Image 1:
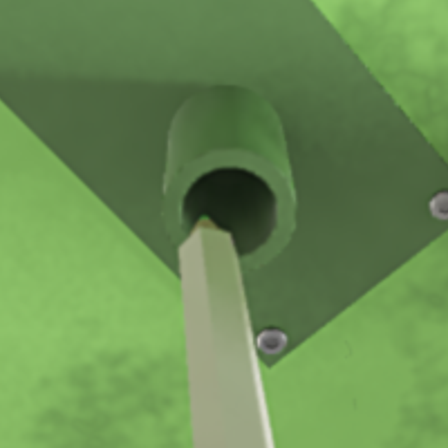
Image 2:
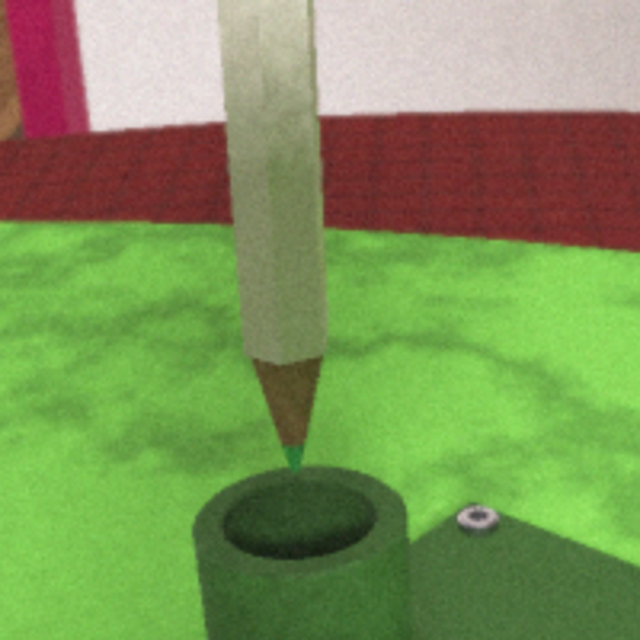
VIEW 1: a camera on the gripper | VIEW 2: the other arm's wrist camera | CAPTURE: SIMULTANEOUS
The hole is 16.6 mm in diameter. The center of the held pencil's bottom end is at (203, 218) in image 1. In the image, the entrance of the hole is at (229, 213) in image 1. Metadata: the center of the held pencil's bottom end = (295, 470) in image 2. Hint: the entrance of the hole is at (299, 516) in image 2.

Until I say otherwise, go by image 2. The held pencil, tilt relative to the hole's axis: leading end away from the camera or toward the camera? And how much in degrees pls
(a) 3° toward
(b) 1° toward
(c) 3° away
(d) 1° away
c
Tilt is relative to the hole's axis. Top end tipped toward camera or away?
toward
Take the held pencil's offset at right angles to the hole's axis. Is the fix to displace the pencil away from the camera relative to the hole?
No
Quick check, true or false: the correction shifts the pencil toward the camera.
True
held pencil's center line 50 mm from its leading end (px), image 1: (221, 352)
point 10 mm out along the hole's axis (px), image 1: (230, 235)
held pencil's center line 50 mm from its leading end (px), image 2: (267, 29)
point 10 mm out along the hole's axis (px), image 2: (292, 435)
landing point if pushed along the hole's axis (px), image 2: (297, 496)
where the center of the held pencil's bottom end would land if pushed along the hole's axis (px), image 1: (204, 211)
